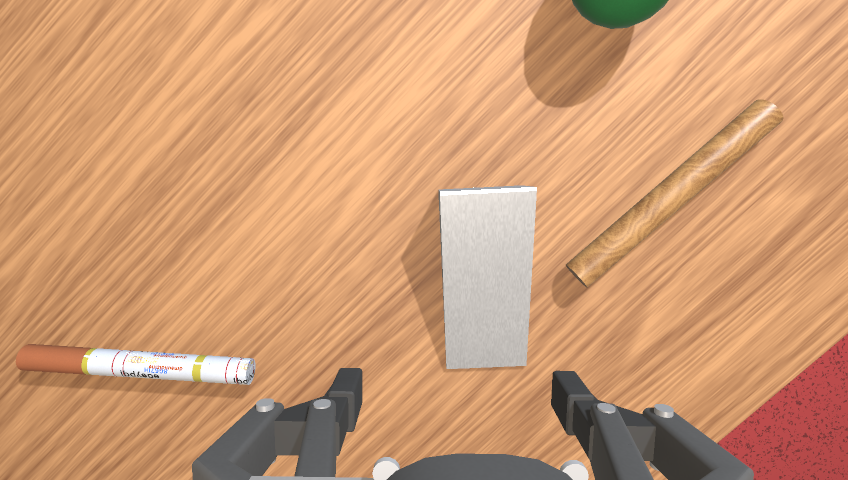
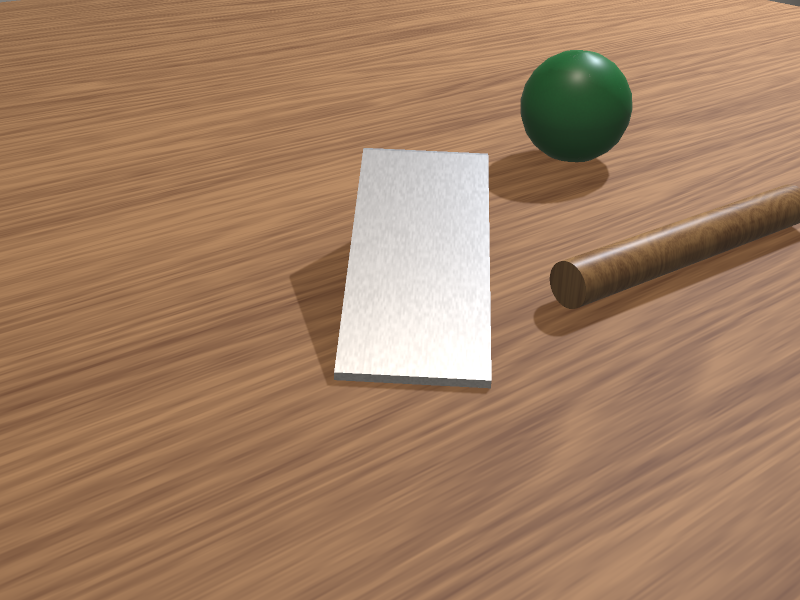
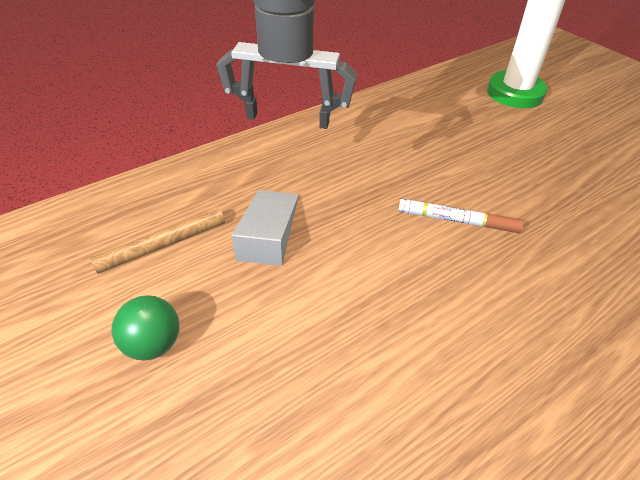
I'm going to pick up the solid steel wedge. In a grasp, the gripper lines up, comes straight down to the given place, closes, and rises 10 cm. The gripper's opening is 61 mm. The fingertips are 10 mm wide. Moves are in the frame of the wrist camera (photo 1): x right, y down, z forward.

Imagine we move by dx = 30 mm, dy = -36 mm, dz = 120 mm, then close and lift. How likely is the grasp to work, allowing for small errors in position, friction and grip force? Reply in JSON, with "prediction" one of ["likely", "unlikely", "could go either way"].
{"prediction": "could go either way"}
